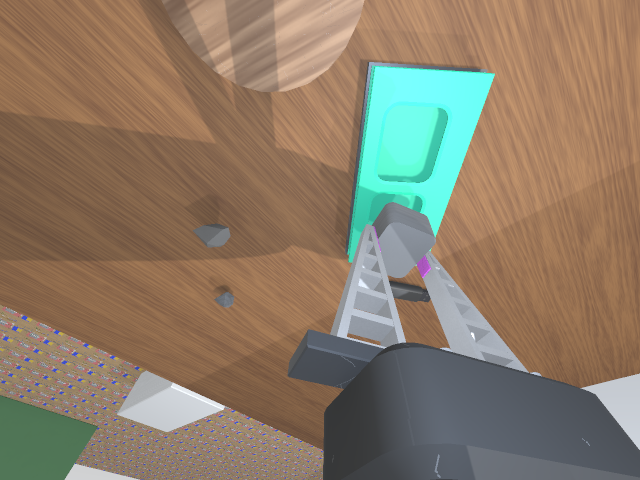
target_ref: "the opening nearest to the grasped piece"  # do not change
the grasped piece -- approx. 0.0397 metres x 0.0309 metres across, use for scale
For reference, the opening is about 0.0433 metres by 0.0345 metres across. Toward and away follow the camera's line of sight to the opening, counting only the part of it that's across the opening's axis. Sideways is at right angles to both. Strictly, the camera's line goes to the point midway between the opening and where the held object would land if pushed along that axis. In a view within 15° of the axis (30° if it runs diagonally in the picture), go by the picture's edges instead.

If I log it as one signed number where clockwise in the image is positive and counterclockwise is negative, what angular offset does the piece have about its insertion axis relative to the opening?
18.9°
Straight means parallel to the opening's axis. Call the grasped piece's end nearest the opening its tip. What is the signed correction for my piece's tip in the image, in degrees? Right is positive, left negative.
-6.2°
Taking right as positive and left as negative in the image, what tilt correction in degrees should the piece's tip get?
-6.2°
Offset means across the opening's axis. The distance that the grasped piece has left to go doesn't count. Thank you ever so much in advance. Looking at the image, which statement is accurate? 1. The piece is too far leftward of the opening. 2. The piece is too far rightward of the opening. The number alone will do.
1
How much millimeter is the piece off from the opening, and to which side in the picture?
1 mm to the left
